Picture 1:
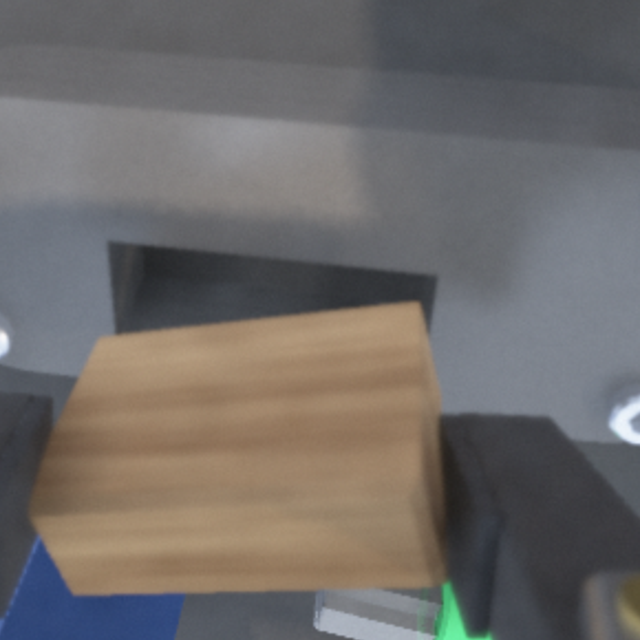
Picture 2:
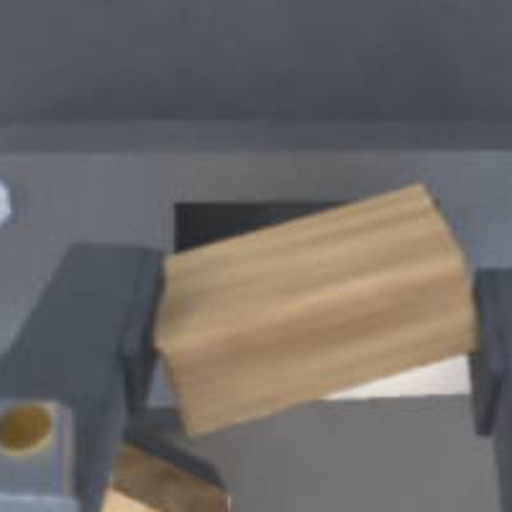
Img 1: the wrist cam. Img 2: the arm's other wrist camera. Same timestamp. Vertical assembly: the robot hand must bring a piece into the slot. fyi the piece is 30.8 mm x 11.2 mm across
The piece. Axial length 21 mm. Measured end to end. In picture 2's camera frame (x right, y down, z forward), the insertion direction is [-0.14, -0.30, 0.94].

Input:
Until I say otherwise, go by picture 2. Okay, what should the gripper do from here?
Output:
Roll the piece 16 deg clockwise, as seen from its rear end. Move the piece 1 mm right and 1 mm away from the camera. Then push it straight in.

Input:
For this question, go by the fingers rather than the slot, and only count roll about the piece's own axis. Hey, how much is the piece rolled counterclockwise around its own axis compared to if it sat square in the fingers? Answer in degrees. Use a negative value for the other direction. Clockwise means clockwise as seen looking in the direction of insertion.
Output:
18

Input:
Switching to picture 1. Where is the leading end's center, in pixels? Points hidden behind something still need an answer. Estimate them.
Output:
(268, 359)

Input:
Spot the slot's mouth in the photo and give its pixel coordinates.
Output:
(267, 309)

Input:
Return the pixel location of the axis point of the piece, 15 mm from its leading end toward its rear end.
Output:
(239, 489)

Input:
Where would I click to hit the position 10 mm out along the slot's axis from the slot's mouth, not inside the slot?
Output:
(250, 380)

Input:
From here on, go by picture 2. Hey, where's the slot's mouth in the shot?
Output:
(307, 249)

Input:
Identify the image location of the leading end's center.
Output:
(304, 259)

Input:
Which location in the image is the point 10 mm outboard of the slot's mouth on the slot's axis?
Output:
(316, 286)

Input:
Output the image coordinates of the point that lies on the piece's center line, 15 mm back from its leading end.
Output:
(319, 323)

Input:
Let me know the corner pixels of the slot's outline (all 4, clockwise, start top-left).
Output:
(173, 202), (439, 199), (432, 292), (174, 300)

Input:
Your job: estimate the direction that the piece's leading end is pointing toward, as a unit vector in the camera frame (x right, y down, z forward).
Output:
[-0.15, -0.31, 0.94]

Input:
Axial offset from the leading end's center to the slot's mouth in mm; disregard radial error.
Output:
6 mm

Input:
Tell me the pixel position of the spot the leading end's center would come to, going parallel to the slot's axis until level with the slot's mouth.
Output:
(300, 239)

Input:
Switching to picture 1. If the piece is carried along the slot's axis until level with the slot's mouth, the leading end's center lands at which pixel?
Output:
(276, 320)
